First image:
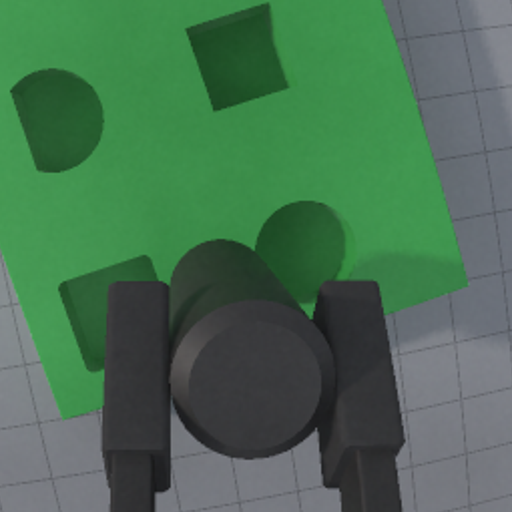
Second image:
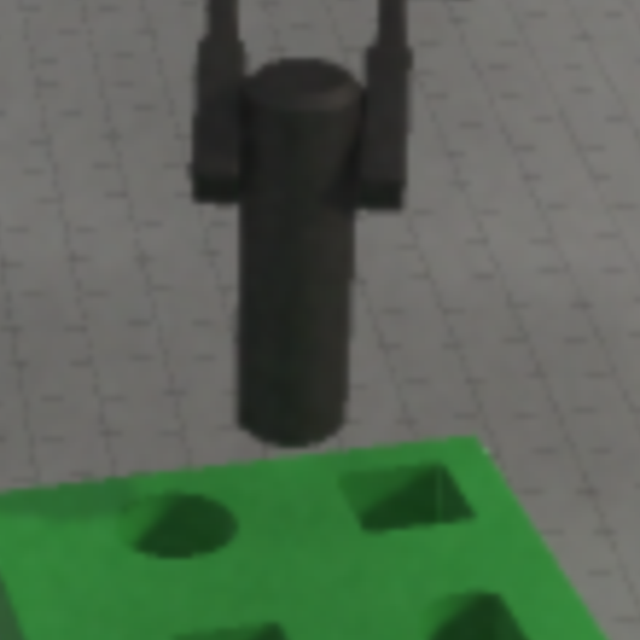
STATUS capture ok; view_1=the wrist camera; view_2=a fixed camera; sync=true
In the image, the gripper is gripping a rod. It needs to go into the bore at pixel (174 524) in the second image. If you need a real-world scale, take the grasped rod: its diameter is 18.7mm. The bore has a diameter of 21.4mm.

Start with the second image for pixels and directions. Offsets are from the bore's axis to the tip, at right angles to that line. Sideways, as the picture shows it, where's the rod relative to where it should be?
Too far right

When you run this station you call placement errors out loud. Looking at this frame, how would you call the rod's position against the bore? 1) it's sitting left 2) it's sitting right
2

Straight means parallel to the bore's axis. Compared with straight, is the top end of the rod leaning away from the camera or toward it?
Away

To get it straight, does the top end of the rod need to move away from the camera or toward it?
Toward

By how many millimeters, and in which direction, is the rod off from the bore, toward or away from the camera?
4.0 mm away from the camera

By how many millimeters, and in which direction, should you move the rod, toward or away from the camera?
4.0 mm toward the camera
